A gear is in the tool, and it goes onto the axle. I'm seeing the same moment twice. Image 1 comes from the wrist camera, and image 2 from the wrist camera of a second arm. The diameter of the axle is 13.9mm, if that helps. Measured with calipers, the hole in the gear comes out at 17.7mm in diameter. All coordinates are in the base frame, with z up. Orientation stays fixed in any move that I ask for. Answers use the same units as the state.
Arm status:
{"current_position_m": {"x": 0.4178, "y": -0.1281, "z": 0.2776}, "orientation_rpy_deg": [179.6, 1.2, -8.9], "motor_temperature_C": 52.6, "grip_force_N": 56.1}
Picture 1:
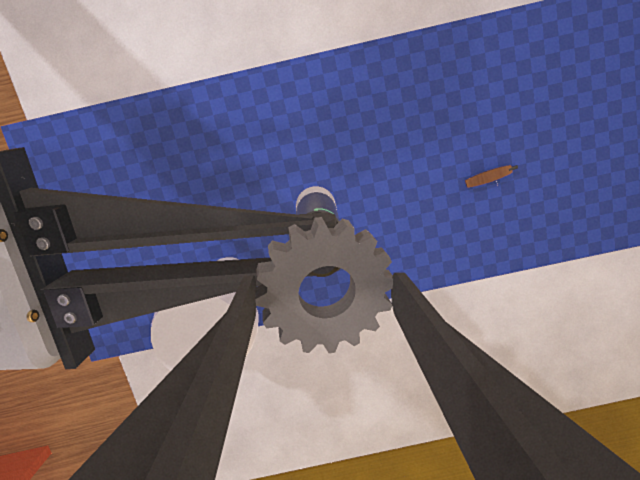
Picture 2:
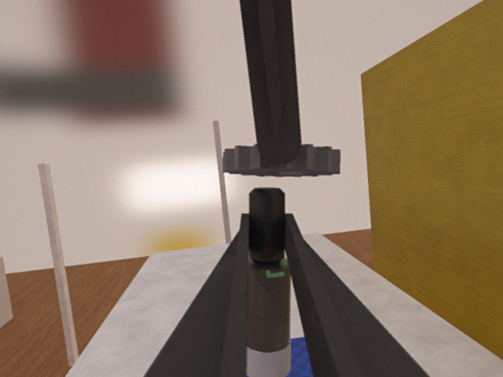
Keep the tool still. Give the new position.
{"x": 0.4178, "y": -0.1281, "z": 0.2776}

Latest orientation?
[179.6, 1.2, -8.9]
